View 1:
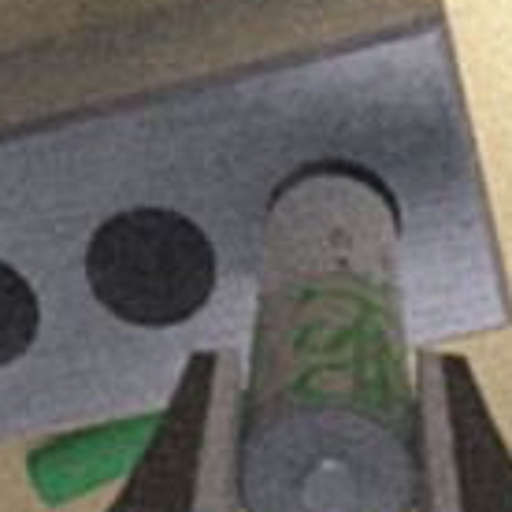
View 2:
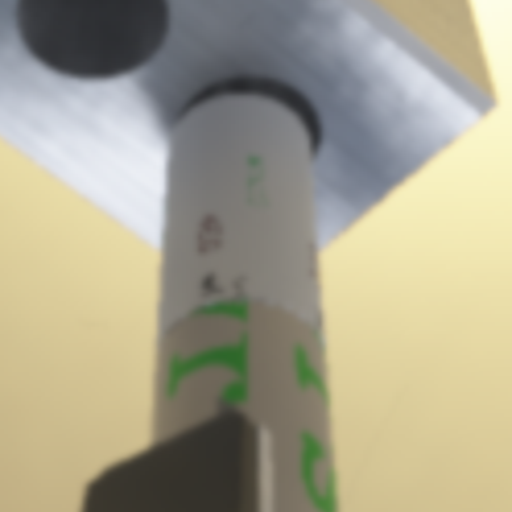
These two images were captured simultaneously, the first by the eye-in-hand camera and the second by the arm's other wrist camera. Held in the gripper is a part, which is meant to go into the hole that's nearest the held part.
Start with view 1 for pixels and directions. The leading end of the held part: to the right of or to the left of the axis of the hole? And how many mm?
0 mm

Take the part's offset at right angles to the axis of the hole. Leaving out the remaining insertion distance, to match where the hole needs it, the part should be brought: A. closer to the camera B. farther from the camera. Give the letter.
A
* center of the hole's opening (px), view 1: (333, 223)
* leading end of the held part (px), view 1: (330, 237)
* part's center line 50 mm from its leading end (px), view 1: (327, 483)
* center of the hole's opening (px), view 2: (248, 136)
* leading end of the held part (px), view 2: (238, 150)
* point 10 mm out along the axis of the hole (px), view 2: (250, 209)
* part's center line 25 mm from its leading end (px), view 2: (240, 361)
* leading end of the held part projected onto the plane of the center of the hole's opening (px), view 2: (238, 138)
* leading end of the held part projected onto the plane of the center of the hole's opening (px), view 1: (330, 231)
